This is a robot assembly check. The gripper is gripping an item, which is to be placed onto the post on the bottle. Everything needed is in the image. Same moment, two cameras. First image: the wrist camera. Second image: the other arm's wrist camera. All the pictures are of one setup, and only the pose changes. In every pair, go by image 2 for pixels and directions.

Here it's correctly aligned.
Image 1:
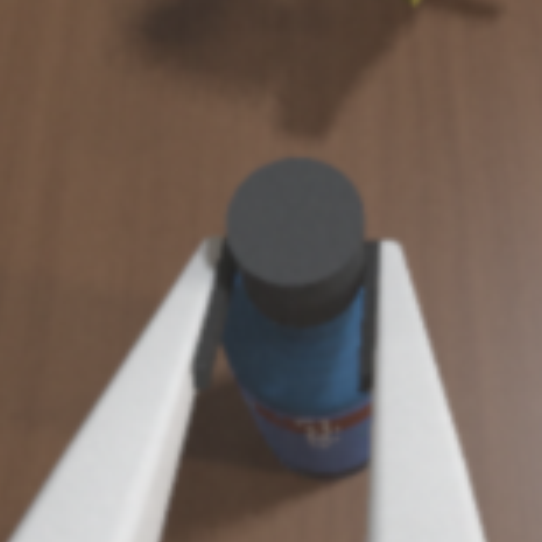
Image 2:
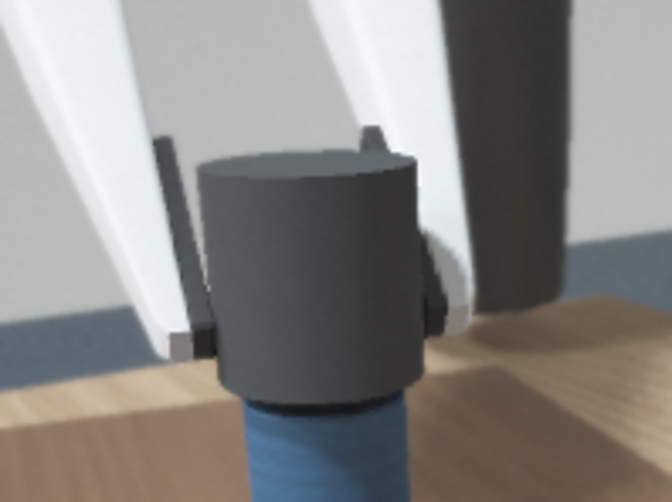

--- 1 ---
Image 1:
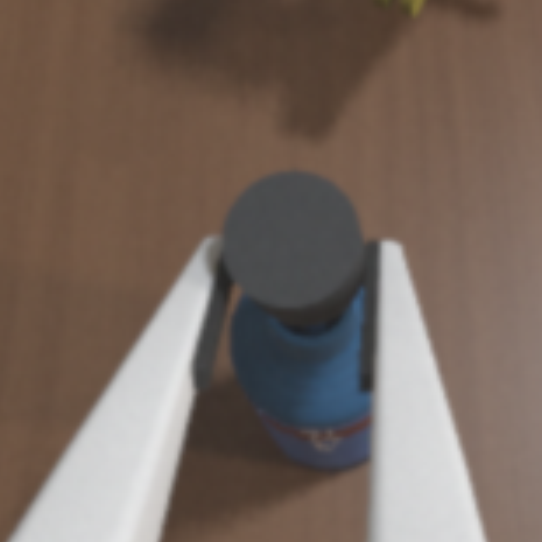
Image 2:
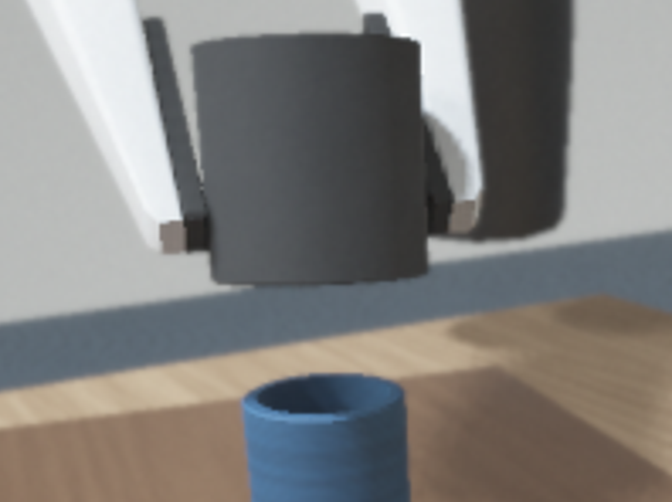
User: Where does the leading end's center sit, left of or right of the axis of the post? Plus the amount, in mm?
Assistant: Right, 1 mm
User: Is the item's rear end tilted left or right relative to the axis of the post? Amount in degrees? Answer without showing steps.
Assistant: Right, 0.5°
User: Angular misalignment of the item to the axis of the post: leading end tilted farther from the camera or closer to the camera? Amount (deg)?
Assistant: Closer, 7.5°

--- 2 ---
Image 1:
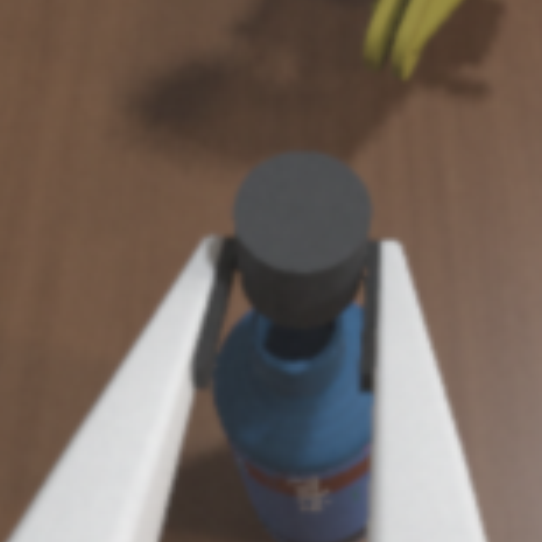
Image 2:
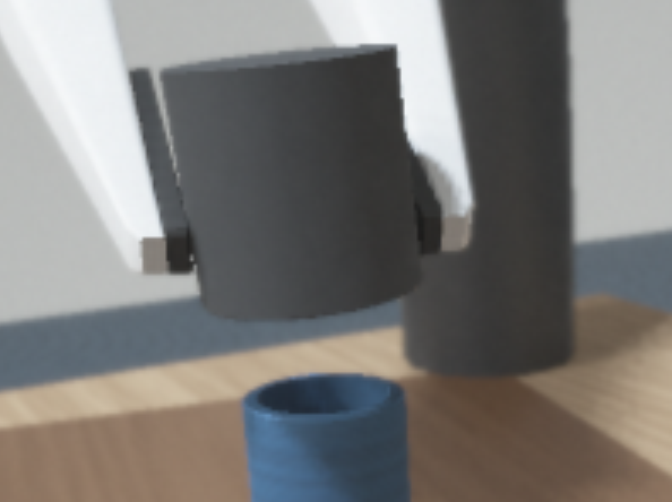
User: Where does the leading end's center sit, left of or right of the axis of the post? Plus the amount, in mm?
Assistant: 0 mm
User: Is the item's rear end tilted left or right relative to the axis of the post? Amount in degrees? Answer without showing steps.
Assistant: Left, 4.1°
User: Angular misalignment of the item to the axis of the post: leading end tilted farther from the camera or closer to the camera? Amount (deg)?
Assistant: Farther, 0.6°
